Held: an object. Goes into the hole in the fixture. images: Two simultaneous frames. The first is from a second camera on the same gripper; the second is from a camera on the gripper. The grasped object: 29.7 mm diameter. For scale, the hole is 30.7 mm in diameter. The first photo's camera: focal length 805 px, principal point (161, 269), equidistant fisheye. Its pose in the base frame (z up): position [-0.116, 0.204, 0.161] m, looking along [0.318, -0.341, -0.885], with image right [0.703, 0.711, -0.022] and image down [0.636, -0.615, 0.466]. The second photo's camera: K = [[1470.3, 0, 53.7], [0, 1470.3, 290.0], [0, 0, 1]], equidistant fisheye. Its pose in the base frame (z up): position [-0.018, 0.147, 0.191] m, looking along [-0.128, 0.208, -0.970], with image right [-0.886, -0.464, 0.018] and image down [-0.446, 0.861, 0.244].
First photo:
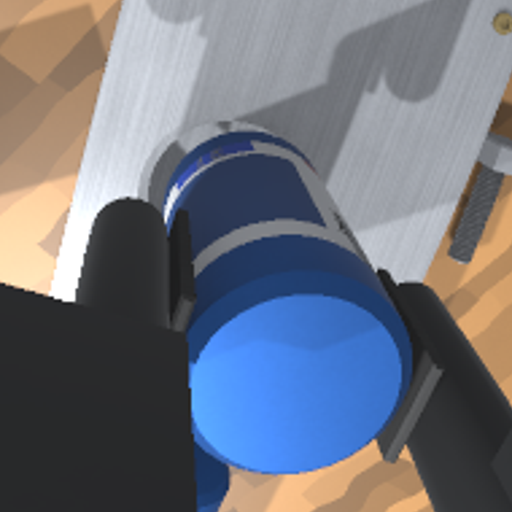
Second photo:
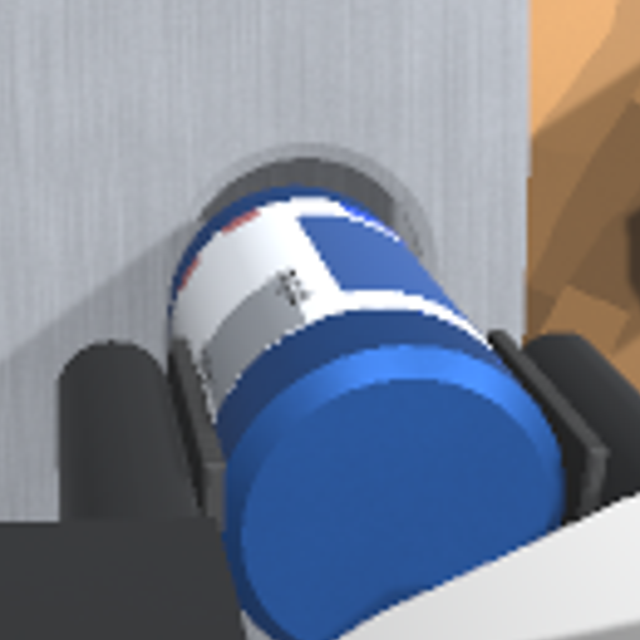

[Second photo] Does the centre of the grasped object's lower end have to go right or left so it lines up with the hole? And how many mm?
2.2 mm right
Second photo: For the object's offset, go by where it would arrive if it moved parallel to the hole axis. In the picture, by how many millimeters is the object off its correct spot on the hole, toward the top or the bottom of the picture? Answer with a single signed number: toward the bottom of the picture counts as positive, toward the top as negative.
+1.4 mm
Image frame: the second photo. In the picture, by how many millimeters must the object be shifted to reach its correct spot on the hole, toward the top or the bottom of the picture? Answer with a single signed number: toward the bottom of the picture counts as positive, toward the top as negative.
-1.4 mm
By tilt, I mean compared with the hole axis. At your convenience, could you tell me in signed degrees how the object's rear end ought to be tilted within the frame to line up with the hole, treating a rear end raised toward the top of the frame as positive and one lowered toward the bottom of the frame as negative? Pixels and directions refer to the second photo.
+3°
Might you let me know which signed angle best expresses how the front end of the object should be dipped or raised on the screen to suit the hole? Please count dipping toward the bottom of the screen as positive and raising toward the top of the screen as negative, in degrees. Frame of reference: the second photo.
+3°
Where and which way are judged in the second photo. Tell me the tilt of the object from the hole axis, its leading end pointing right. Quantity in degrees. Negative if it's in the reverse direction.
1
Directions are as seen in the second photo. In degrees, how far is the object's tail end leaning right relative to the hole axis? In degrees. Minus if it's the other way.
-1
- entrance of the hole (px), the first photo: (228, 199)
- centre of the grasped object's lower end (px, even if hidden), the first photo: (242, 204)
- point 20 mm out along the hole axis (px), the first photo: (234, 245)
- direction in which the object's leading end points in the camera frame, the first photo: [-0.02, -0.43, 0.90]
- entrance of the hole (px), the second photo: (303, 283)
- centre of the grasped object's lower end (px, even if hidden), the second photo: (290, 303)
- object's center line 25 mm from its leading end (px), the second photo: (325, 374)
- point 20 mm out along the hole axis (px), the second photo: (336, 327)
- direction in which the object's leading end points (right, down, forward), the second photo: [0.01, -0.29, 0.96]
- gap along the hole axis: 4.0 mm
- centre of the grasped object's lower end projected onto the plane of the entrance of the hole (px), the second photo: (285, 294)
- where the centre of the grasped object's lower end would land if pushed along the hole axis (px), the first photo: (241, 196)
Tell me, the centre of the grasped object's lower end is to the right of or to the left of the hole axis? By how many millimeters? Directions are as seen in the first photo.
2.6 mm right
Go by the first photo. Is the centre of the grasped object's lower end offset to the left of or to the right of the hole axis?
right
